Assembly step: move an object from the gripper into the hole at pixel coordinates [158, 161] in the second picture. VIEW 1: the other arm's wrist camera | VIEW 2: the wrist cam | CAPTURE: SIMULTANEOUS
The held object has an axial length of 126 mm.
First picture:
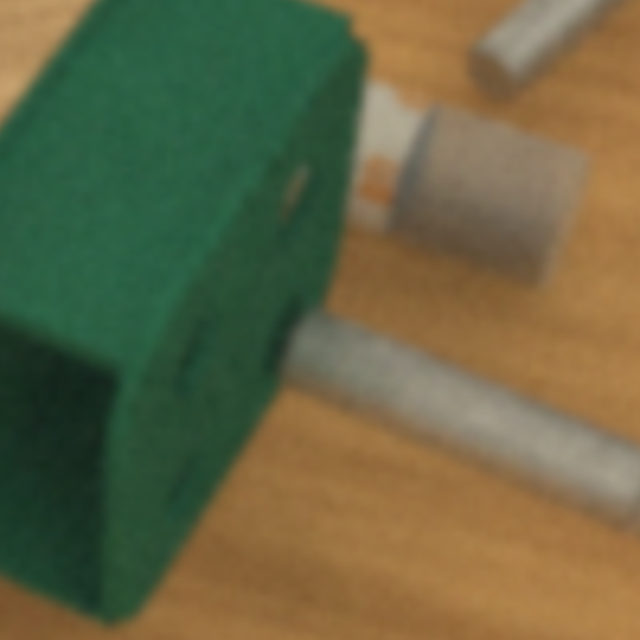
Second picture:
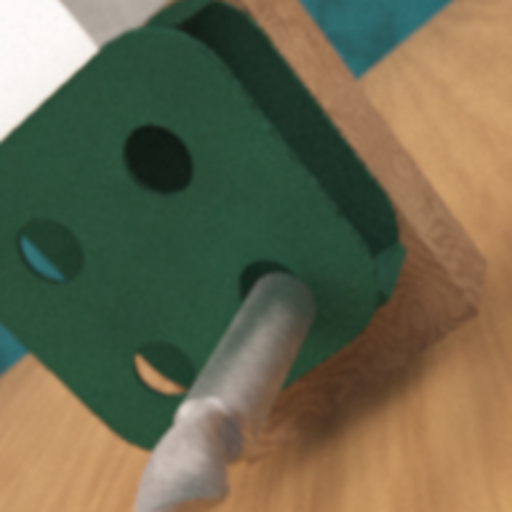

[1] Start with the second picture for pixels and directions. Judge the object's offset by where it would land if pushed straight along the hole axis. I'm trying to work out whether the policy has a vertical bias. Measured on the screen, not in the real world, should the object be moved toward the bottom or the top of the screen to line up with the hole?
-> Top
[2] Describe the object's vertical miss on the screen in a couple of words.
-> Too far down
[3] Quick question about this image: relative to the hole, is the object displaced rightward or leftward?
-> It's displaced rightward.
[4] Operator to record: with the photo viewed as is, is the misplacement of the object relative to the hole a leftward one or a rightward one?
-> Rightward
